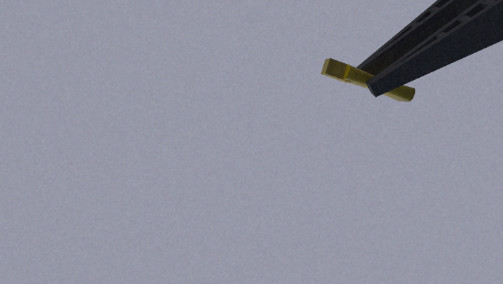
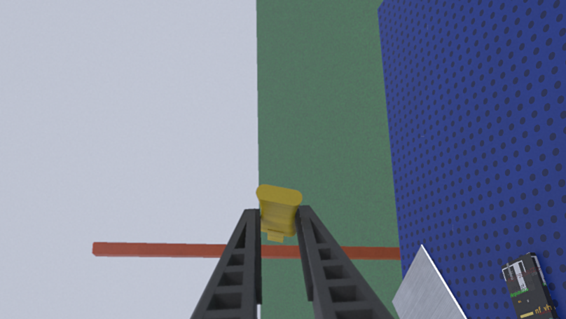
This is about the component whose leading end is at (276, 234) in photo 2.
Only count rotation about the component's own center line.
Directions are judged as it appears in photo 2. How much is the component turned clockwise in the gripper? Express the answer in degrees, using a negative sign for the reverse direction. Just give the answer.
15

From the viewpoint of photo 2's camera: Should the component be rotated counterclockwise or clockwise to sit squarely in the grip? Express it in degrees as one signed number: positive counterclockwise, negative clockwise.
15
